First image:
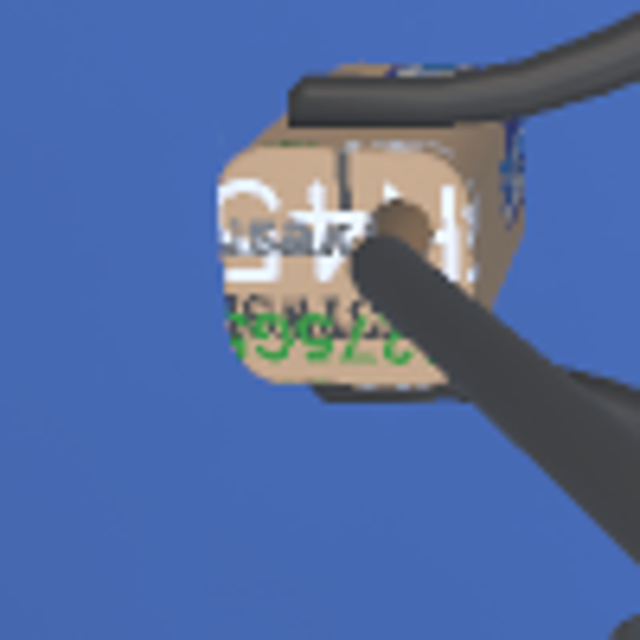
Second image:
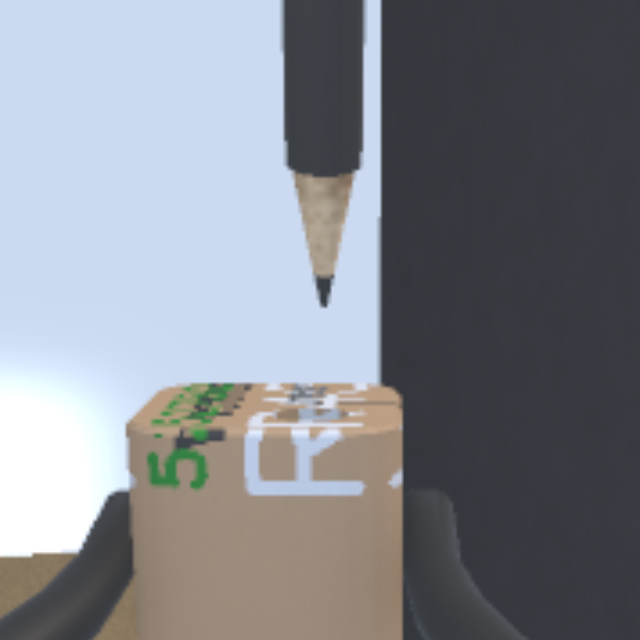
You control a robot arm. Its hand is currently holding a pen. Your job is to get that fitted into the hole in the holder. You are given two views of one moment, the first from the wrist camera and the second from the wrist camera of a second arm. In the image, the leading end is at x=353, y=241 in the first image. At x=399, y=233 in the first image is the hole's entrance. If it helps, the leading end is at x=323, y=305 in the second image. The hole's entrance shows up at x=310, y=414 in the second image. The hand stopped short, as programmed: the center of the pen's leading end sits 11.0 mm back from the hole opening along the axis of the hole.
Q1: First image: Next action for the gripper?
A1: Tilt the pen's tail end 21 degrees left, pivoting on its leading end. Shift the pen 3.6 mm right and 1.5 mm down in the image. Then guide it straight in.
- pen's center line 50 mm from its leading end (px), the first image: x=464, y=340
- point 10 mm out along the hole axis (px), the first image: x=387, y=252
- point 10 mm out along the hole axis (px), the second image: x=309, y=318
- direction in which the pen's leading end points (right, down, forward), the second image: [-0.02, 0.80, 0.60]
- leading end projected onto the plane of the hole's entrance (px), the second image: x=325, y=408
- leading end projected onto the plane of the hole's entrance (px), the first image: x=368, y=221
